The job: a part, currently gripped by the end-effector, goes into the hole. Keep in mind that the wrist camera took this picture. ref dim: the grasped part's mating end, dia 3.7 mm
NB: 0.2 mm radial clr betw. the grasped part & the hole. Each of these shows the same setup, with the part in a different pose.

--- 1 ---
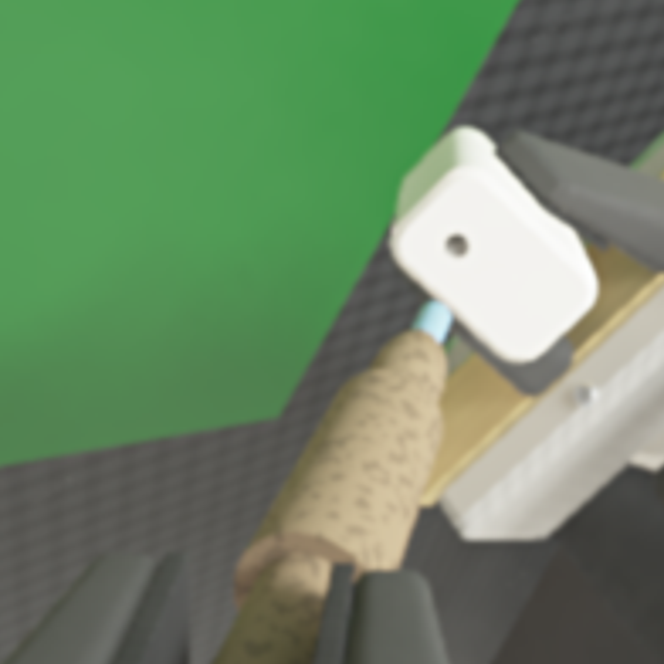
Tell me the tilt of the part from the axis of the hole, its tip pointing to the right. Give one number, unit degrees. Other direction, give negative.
+9
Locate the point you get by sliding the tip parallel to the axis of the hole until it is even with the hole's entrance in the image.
(437, 250)
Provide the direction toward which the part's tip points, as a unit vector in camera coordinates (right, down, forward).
[0.20, -0.25, 0.95]

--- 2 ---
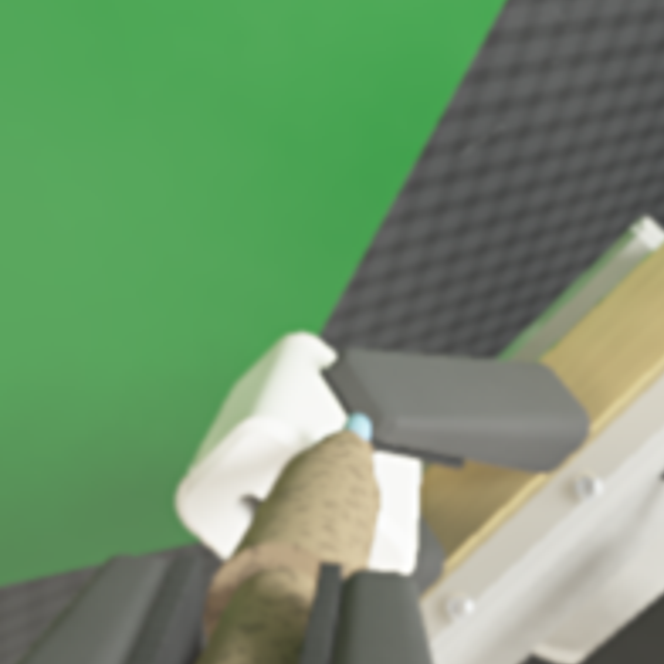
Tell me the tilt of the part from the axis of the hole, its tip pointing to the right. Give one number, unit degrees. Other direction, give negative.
+4
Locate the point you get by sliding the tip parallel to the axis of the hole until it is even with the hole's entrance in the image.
(355, 427)
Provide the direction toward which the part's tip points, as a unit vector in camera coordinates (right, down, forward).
[0.05, -0.01, 1.00]

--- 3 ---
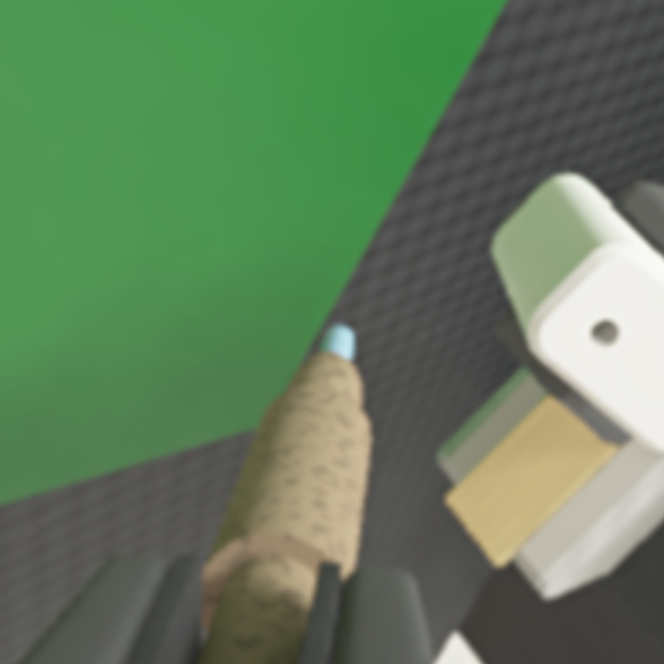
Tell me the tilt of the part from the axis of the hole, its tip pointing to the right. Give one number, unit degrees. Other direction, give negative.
+3
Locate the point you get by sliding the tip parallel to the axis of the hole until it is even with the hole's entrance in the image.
(338, 332)
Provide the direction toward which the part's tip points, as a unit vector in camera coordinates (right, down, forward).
[0.02, -0.19, 0.98]

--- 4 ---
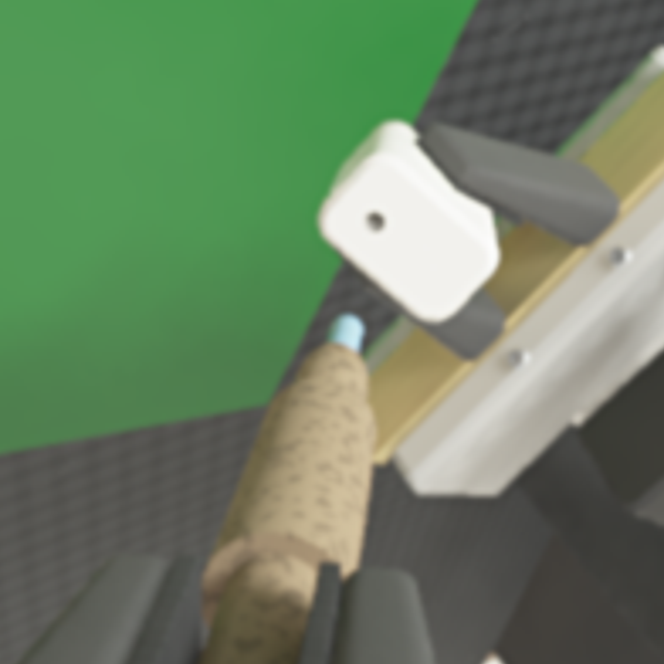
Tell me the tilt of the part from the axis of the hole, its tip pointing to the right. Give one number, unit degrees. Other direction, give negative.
0
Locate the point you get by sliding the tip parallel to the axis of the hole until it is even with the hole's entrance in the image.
(374, 222)
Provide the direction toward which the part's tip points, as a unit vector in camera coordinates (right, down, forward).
[0.03, -0.21, 0.98]

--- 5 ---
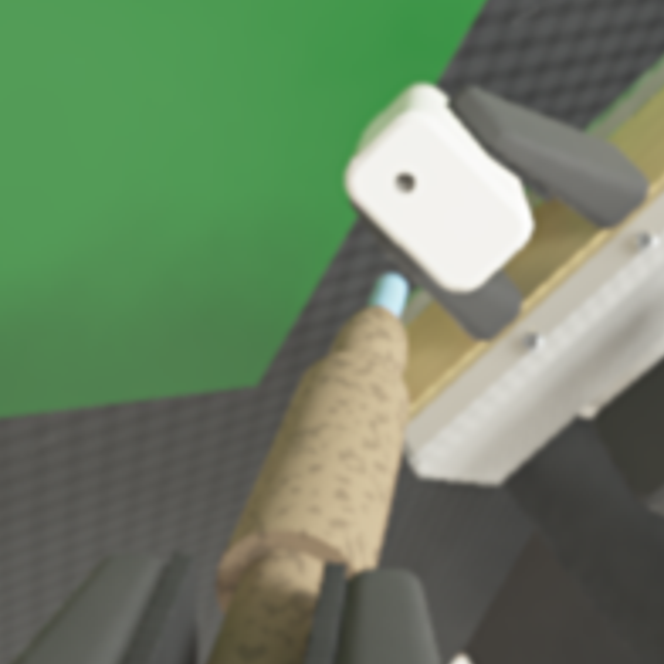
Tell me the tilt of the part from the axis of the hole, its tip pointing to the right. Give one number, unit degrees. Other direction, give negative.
+5
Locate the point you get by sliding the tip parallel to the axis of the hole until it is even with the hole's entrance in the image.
(405, 201)
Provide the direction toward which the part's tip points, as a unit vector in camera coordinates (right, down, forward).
[0.12, -0.30, 0.95]
